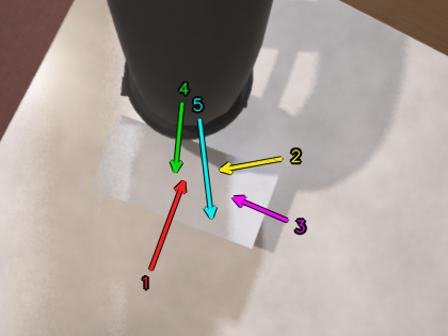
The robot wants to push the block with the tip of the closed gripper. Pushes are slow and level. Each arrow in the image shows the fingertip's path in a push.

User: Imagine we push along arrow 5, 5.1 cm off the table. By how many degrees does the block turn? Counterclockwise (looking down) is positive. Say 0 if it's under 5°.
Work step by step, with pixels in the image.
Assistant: The push goes from (199, 119) to (211, 216).
In the image, it goes mostly down.
The center of mass is at (183, 178).
The push's line passes right of the center of mass.
Pushing down, right of the center of mass, turns it clockwise.
Answer: -33
